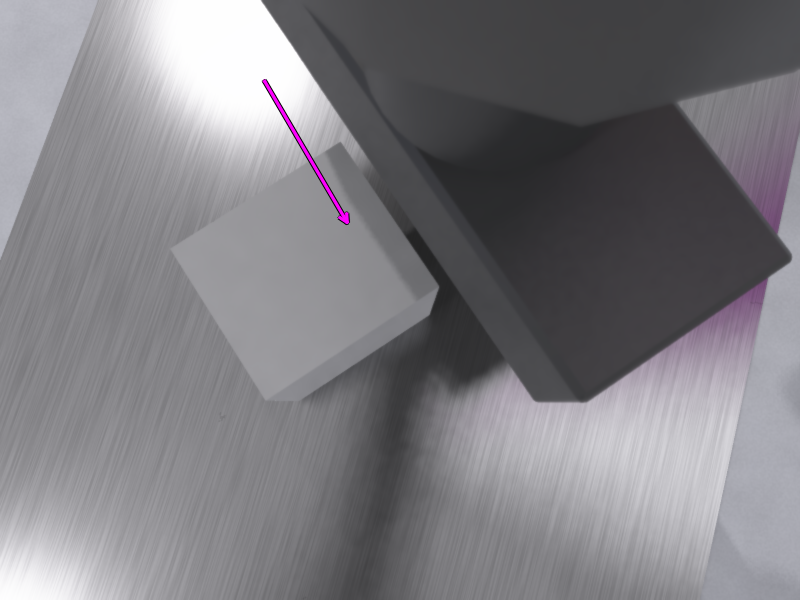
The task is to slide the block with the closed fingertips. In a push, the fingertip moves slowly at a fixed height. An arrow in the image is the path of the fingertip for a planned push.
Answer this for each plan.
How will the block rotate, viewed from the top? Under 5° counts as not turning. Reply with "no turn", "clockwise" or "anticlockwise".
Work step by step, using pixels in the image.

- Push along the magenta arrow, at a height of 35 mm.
Center of mass: (317, 286)
Path: (264, 80) to (347, 222)
Looking along the push, its line passes 15 mm left of the center of mass.
Pushing on the left turns it clockwise.
Answer: clockwise
